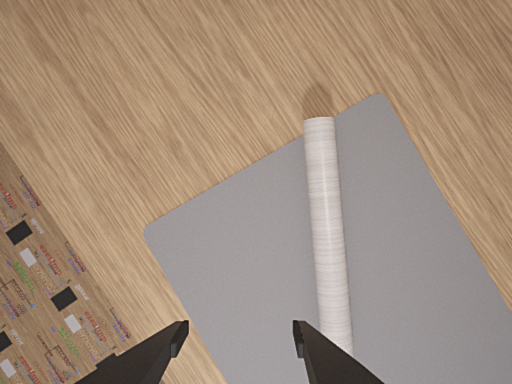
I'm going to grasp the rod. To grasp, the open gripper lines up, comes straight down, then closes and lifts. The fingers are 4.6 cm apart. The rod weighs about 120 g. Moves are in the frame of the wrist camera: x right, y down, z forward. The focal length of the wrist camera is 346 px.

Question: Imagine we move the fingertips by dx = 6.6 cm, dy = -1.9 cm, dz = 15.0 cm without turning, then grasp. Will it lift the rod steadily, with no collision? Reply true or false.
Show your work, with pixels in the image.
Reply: Open fingertips: [297, 238] and [349, 238]
Their height above the table: 1.2 cm
Way in: clear.
The fingers overlap it by 1.6 cm from their tips.
Width at the pads: 2.7 cm
Once gripped, the pads press on it about 5° from head-on.
Weight: about 120 g
Center of mass: [328, 244], 0.5 cm horizontally from the middle of where it's gripped
The pads can hold that.
Answer: true
